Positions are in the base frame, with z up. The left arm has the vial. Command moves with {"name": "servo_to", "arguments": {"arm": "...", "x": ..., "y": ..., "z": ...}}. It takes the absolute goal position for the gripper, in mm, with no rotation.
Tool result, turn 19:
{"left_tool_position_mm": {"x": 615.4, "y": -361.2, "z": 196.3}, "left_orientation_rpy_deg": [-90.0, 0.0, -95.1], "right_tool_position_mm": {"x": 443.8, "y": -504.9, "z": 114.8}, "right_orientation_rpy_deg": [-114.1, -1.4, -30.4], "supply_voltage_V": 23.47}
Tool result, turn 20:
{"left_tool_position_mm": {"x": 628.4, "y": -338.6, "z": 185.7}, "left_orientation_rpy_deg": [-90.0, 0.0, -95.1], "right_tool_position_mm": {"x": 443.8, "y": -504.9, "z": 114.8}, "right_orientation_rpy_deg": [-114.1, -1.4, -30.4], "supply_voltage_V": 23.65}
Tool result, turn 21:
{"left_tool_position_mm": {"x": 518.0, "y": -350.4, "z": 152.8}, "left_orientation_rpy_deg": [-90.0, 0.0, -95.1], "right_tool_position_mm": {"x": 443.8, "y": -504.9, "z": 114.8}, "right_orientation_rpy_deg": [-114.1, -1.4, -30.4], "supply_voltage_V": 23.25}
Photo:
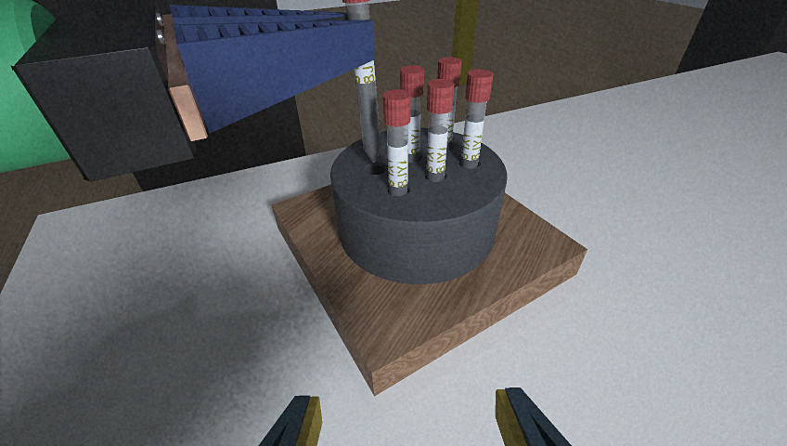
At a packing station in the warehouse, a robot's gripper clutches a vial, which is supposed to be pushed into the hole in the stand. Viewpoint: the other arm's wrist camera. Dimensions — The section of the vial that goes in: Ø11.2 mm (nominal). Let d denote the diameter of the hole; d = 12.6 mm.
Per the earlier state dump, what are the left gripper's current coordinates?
{"x": 518.0, "y": -350.4, "z": 152.8}
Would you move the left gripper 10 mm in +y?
{"name": "servo_to", "arguments": {"arm": "left", "x": 518.0, "y": -340.4, "z": 152.8}}
